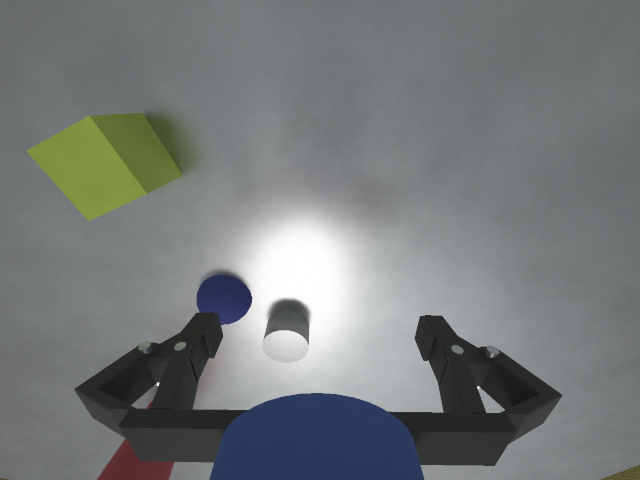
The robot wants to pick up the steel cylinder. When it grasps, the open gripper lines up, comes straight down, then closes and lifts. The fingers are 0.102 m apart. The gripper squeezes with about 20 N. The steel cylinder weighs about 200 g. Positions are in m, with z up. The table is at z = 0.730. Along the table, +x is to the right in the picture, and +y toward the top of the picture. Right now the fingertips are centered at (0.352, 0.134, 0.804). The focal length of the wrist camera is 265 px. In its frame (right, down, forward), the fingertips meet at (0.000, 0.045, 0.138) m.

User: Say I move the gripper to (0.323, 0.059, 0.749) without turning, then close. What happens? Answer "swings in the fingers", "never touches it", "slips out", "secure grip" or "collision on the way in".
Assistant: secure grip

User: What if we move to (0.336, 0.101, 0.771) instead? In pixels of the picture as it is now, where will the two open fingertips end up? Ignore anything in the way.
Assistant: (222, 325) and (370, 326)

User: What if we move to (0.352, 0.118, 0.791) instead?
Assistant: (233, 328) and (405, 330)
